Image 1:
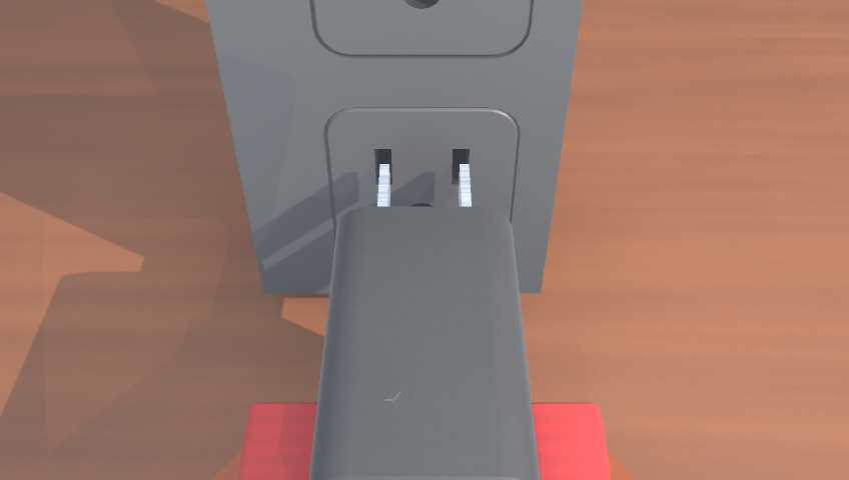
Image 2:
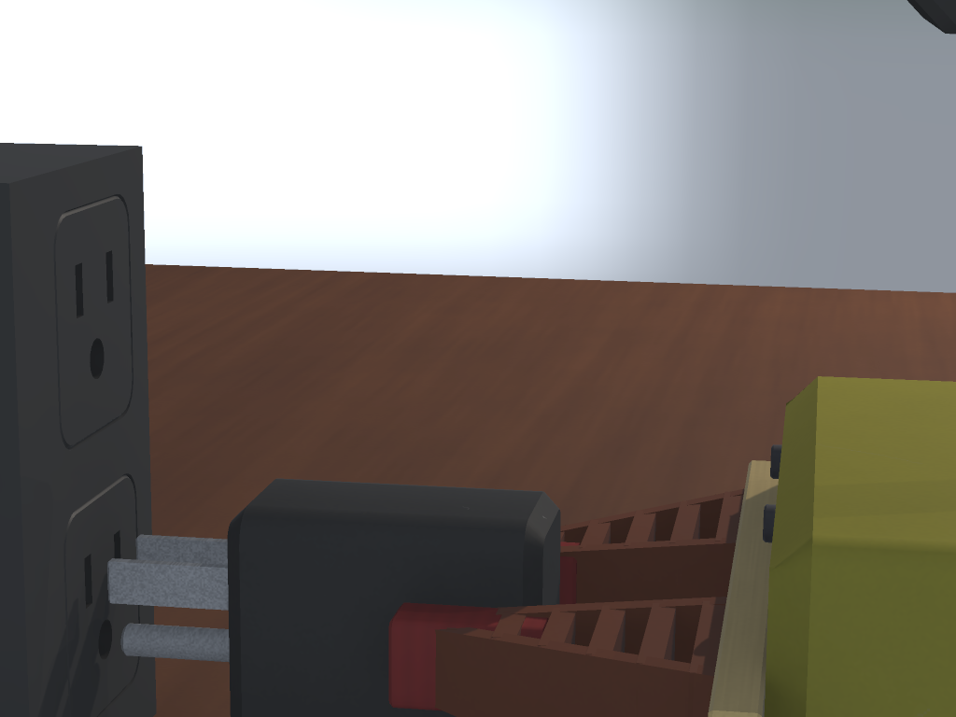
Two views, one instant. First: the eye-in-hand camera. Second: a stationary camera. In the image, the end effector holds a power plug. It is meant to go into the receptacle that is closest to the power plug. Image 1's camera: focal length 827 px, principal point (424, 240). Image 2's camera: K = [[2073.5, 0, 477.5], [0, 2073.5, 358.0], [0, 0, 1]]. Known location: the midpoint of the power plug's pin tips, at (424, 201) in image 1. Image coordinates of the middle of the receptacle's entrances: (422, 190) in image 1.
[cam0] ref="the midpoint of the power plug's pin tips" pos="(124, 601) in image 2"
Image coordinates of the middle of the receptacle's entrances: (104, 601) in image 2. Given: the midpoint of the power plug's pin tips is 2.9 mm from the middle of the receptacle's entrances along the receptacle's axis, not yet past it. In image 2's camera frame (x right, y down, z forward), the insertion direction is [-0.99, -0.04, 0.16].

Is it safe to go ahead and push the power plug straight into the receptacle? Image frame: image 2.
Yes. It's lined up and straight, so push it straight in.
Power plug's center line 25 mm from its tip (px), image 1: (424, 315)
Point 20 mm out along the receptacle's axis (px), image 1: (421, 276)
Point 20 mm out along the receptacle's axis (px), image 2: (234, 609)
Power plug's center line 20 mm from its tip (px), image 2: (254, 609)
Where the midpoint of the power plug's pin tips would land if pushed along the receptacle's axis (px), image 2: (105, 600)
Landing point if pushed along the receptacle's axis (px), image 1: (424, 190)
